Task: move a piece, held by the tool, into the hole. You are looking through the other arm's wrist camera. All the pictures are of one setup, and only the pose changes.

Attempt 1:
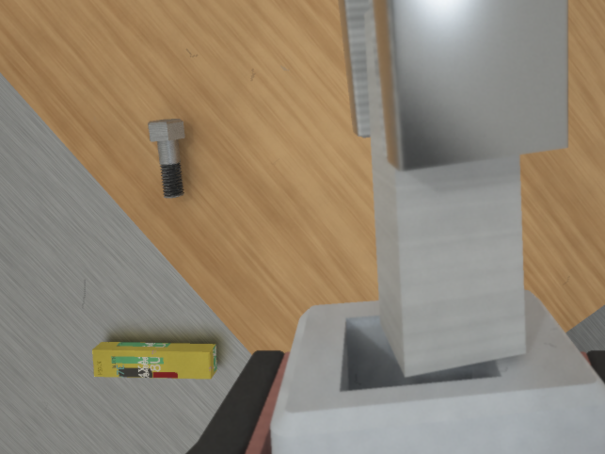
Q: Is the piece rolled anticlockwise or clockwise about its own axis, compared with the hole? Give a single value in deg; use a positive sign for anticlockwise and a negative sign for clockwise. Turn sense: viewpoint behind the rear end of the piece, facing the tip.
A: 9.5
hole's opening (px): [414, 343]

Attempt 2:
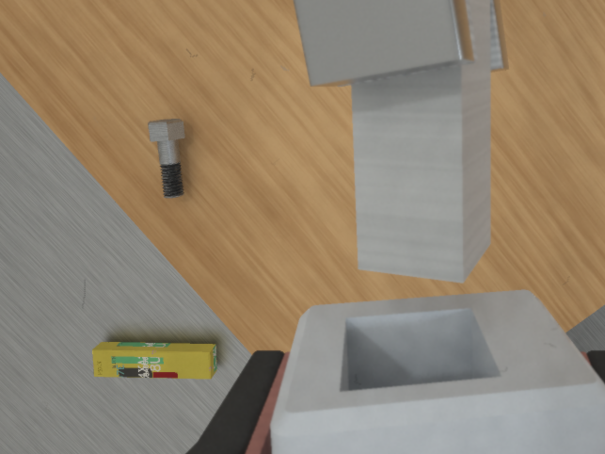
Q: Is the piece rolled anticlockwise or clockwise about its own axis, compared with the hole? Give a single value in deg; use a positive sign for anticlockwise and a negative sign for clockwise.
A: -26.6
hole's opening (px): [414, 343]

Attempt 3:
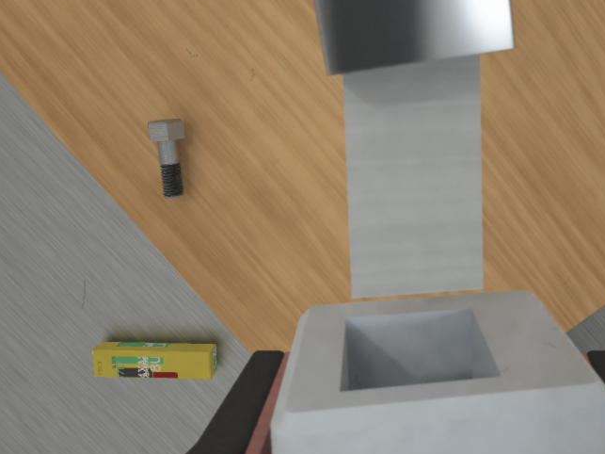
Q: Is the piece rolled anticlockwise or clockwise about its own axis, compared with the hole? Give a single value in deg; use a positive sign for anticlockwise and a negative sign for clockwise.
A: 0.0
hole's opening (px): [414, 343]

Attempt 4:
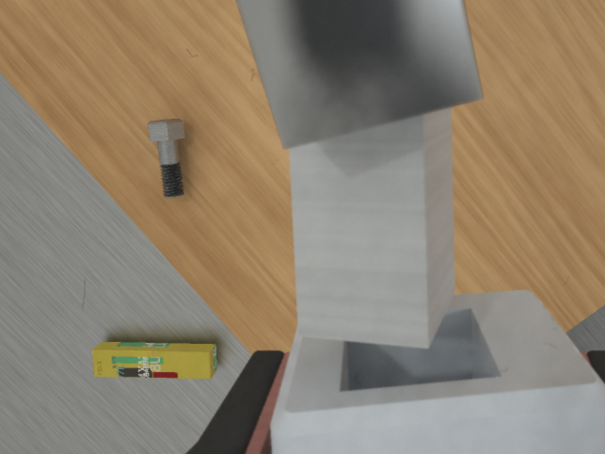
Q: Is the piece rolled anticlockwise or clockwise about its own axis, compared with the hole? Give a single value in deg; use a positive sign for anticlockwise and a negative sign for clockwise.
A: -20.0
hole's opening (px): [414, 343]

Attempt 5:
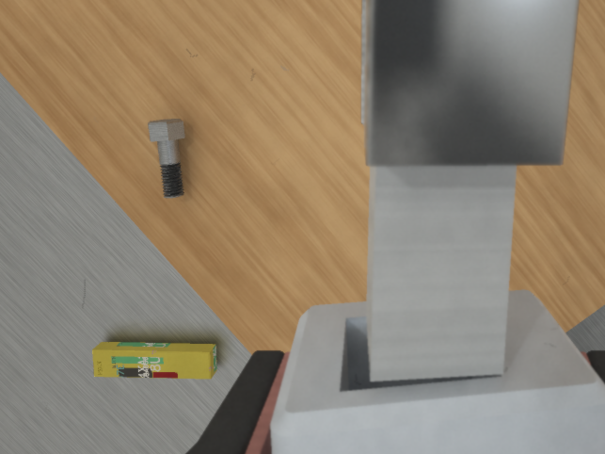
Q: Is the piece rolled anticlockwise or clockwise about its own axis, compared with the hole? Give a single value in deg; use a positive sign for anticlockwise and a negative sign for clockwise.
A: 1.7
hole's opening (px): [414, 343]
